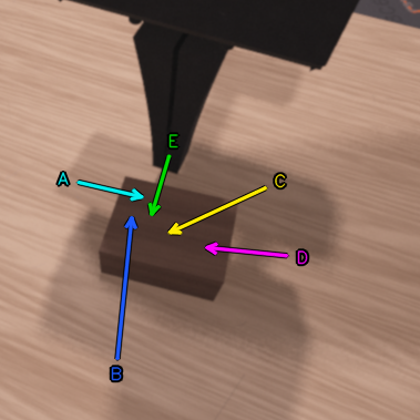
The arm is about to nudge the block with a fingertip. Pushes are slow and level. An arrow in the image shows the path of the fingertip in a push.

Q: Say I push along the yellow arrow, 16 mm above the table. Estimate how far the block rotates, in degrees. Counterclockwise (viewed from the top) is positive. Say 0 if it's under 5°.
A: -9
